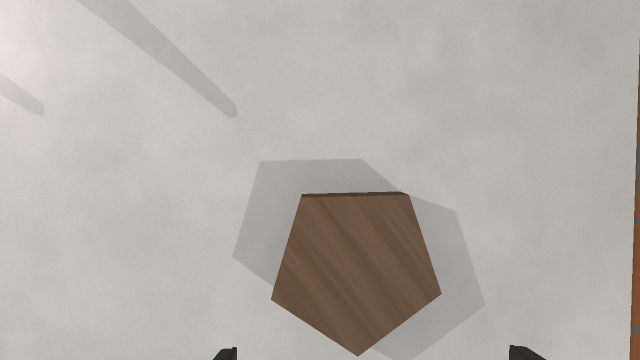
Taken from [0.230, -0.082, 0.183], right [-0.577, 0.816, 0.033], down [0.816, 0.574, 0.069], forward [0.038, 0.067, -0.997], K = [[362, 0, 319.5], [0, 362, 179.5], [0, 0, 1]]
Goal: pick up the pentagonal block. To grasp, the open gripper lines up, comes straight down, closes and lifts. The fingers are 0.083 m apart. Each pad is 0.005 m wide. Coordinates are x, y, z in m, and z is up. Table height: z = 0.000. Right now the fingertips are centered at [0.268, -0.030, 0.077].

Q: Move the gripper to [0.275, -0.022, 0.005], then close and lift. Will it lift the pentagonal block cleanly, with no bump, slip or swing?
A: No.

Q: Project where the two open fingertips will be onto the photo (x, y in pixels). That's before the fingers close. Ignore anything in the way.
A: [271, 295] and [435, 295]

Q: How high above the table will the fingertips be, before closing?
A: 0.005 m
